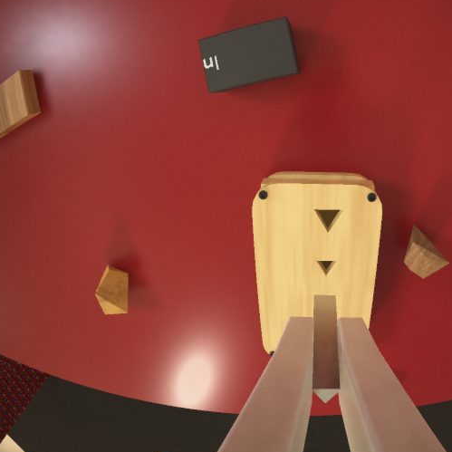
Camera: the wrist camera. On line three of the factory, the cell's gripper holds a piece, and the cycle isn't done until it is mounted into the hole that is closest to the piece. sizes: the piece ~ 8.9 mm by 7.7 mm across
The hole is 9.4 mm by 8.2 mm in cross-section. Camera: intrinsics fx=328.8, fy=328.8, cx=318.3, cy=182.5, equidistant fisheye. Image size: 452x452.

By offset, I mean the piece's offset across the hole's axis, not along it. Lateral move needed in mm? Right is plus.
1.3 mm

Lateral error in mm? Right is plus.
-1.3 mm

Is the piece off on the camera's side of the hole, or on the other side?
the other side
